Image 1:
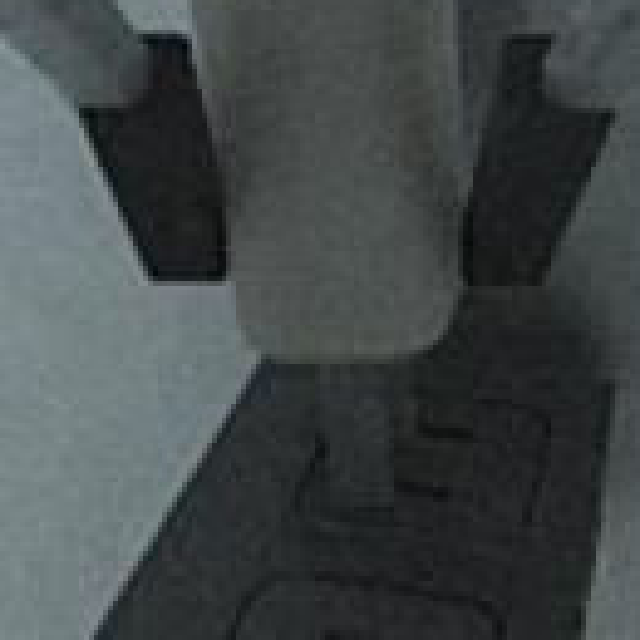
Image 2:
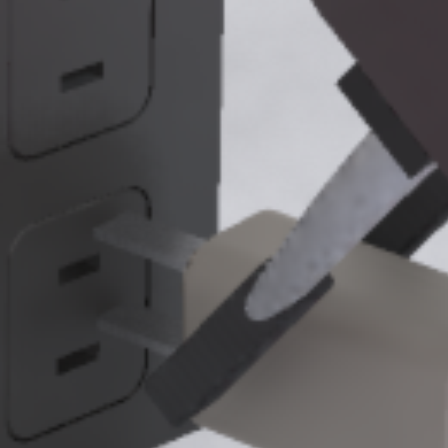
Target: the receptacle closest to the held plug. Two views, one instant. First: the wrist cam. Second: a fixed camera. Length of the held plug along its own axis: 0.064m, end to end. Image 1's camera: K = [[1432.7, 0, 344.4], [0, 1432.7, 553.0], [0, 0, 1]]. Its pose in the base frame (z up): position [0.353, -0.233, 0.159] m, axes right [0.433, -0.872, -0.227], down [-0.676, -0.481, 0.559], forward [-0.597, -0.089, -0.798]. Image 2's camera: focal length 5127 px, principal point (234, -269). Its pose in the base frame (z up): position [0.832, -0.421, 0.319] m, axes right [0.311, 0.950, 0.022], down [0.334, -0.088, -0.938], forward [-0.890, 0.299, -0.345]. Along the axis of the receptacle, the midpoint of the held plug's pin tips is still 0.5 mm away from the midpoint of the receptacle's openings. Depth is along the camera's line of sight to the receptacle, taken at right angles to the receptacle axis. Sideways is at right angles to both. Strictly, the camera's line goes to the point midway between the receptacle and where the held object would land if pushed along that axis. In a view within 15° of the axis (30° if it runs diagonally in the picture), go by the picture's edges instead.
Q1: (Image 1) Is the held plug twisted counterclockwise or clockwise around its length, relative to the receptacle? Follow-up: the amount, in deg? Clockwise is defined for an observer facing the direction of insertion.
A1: Counterclockwise, 1.3°
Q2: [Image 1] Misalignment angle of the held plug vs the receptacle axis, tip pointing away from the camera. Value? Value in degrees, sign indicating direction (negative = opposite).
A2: -0.6
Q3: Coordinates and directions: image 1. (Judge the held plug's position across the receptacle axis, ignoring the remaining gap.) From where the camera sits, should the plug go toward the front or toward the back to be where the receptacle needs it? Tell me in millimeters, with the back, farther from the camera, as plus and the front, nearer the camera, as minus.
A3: +4 mm
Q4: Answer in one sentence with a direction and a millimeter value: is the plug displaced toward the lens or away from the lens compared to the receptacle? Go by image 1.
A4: It is displaced 4 mm toward the lens.
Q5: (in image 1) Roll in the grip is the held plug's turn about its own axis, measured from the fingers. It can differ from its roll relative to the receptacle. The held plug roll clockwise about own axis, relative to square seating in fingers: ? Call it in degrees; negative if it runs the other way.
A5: 11.7
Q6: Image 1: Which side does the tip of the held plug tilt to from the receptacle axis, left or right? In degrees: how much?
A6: Right, 6.6°
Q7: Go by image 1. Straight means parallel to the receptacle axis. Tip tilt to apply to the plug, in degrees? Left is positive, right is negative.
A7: +6.6°
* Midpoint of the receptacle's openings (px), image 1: (428, 460)
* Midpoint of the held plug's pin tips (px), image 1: (376, 474)
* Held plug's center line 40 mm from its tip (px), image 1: (338, 105)
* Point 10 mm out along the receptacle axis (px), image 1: (432, 380)
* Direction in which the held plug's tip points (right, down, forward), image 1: [0.10, 0.82, 0.56]
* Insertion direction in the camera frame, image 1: [-0.01, 0.82, 0.58]
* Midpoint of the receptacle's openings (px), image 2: (78, 314)
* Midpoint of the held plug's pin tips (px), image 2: (109, 268)
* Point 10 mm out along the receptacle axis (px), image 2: (131, 341)
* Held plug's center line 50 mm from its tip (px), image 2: (419, 387)
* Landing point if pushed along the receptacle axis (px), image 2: (107, 267)
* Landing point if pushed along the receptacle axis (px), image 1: (376, 478)
